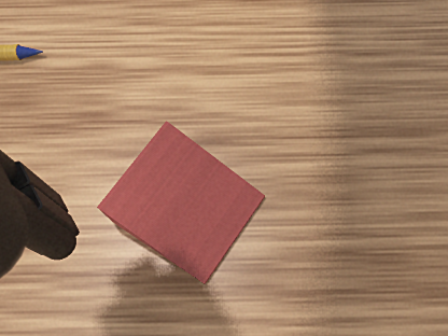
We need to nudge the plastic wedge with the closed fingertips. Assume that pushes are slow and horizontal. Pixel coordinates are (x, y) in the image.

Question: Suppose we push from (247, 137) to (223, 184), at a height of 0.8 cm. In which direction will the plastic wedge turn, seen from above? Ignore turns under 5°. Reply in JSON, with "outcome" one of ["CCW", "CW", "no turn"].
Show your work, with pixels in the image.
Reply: In the image, it goes mostly down.
The center of mass is at (174, 196).
The push's line passes right of the center of mass.
Pushing down, right of the center of mass, turns it clockwise.
Answer: {"outcome": "CW"}
